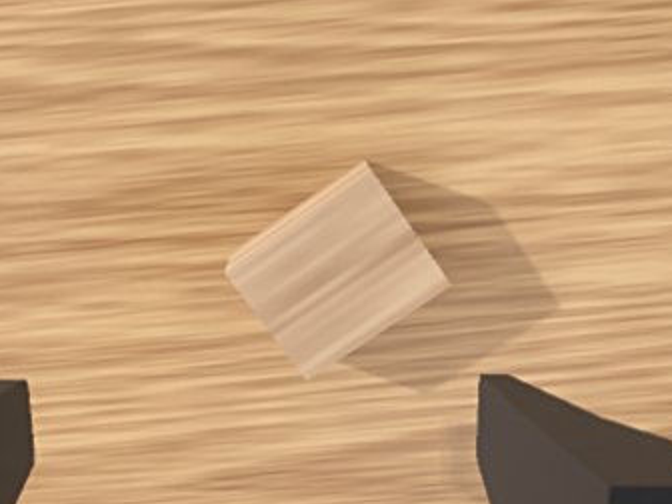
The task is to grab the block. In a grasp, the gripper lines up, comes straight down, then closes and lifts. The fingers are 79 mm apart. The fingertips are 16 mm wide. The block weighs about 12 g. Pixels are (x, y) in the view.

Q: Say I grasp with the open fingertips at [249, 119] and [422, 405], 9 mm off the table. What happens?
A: It's held firmly, and lifts cleanly.
